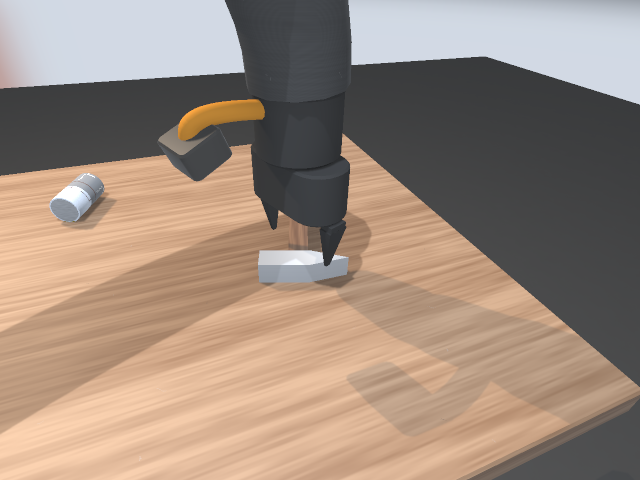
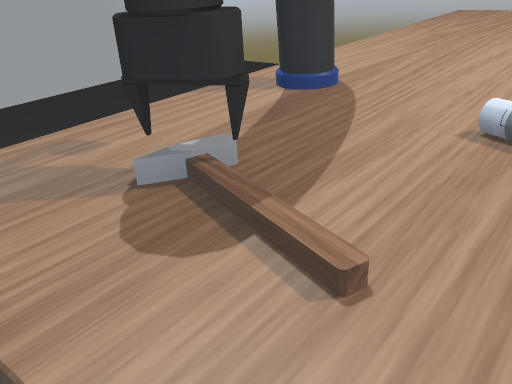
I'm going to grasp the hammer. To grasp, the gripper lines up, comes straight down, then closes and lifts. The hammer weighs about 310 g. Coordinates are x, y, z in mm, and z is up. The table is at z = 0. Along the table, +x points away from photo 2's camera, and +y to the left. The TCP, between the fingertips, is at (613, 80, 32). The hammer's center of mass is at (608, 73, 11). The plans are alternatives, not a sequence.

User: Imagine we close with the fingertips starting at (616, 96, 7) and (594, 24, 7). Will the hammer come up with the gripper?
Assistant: No

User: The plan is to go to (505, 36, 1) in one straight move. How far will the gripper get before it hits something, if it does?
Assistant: About 76 mm

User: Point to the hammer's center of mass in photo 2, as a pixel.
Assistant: (201, 162)

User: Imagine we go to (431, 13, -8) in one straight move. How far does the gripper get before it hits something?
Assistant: About 76 mm
